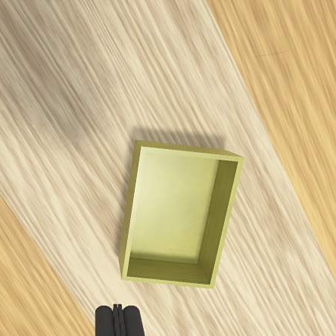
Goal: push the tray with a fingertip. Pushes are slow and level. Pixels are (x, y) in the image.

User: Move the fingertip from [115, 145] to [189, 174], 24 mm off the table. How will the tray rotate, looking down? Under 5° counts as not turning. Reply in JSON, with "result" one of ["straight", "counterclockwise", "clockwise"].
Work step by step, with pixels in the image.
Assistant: In the image, it goes mostly right.
The center of mass is at [172, 211]. Projected to the push's height, it's at [174, 215].
The push's line passes above the center of mass.
Pushing right, above the center of mass, turns it clockwise.
Answer: {"result": "clockwise"}
